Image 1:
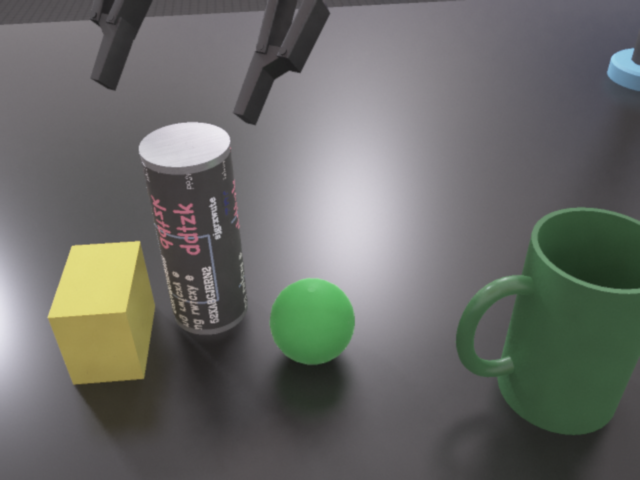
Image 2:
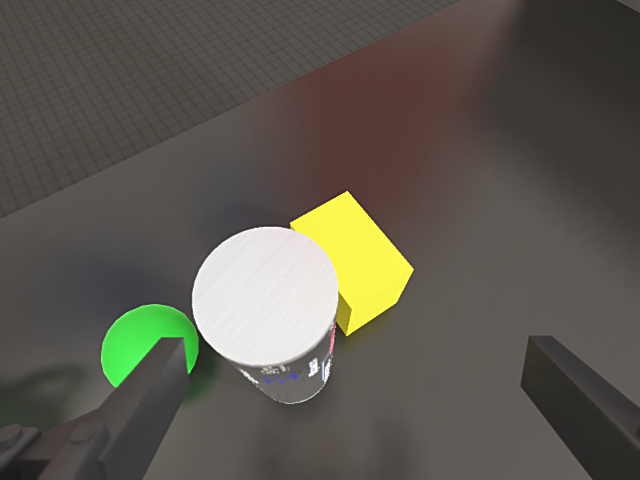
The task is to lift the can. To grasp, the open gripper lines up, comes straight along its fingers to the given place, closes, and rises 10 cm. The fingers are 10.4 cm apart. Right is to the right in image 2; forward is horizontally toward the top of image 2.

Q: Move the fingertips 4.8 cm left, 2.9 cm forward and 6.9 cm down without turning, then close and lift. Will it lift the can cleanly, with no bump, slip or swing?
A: Yes
